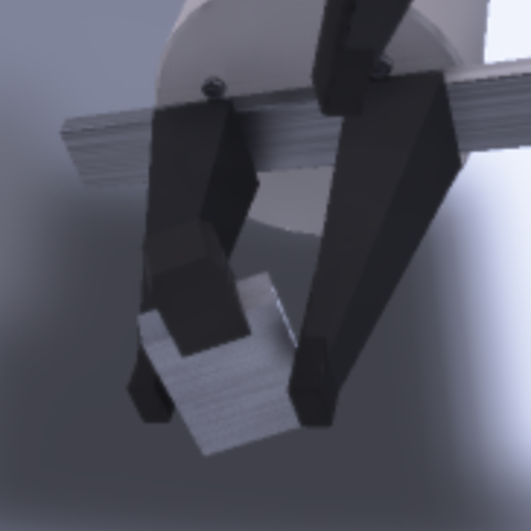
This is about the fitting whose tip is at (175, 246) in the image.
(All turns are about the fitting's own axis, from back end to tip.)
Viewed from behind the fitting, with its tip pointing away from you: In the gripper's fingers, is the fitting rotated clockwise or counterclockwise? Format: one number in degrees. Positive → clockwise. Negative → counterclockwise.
22
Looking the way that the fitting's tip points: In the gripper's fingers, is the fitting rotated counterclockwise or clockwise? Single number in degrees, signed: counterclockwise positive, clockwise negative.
-22
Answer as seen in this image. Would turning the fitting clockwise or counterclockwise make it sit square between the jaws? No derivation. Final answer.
Clockwise
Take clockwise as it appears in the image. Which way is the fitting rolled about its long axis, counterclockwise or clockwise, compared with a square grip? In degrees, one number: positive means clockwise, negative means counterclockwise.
-22
